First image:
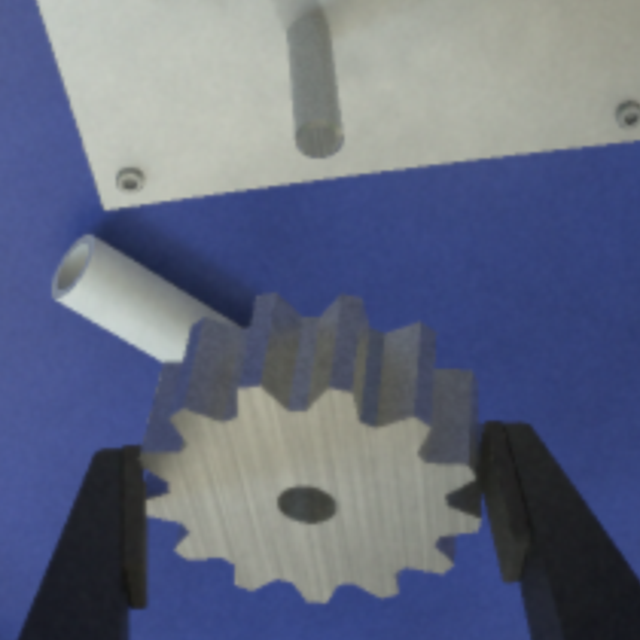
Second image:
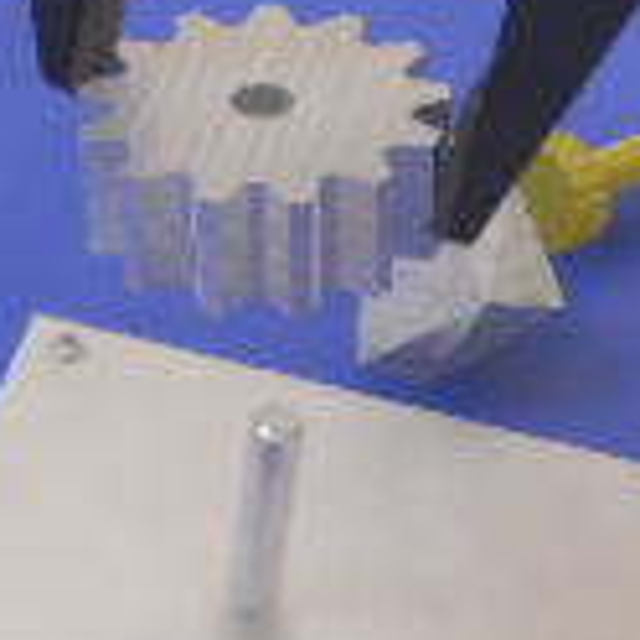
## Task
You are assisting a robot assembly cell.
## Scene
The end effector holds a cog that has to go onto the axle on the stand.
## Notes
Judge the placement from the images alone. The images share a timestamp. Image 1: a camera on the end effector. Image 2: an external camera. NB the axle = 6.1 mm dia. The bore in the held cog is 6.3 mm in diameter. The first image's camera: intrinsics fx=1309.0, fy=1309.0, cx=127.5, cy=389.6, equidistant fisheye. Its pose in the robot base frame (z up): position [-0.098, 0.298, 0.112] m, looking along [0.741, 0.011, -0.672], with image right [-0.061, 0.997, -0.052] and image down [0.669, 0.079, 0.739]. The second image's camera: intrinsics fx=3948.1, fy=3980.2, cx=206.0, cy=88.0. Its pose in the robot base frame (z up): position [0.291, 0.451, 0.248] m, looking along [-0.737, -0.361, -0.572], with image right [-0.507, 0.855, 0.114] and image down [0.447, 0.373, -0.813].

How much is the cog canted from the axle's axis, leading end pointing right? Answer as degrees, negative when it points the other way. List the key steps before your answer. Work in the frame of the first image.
Leading end at [320, 412]
10 mm back along its center line: [310, 483]
If it were straight, that would be at [324, 483]
The difference has a component of 14.1 px left
At about 9.51 px/mm, that's 14.1 / 9.51 = 1.5 mm
Its rear end leans asin(1.5 / 10) = 9° that way, so its leading end points right
Final answer: 9
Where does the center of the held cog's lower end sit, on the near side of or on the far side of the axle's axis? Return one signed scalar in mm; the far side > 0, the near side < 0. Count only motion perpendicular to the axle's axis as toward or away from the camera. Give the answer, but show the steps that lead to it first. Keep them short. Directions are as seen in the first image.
The first image: leading end at [320, 412], axle at [319, 142]
The second image: leading end at [264, 213], axle at [279, 418]
Let g be the gap along the axis, d the offset away from the first image's camera, and s the offset to the right in the first image
s ≈ -2.4 mm
In the first image it looks 29.3 mm out along the axis: 0.6 g + 0.8 d + 0.01 s = 29.3
In the second image it looks 19.3 mm out along the axis: 0.77 g - 0.62 d - 0.12 s = 19.3
Solving: g = 33.8 mm, d = 11.3 mm
Final answer: 11.3
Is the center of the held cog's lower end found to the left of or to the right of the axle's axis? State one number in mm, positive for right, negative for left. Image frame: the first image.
-2.4
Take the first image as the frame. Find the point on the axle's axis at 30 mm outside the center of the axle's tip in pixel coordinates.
[335, 313]
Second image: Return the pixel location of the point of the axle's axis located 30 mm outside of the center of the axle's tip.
[316, 188]
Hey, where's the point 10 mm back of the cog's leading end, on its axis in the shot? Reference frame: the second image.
[263, 126]
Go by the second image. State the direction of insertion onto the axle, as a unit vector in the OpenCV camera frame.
[-0.11, 0.81, 0.57]
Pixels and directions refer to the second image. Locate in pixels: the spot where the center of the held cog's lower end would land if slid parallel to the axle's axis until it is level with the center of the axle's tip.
[224, 476]
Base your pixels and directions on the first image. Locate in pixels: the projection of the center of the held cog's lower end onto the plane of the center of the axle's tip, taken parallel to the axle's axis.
[306, 214]
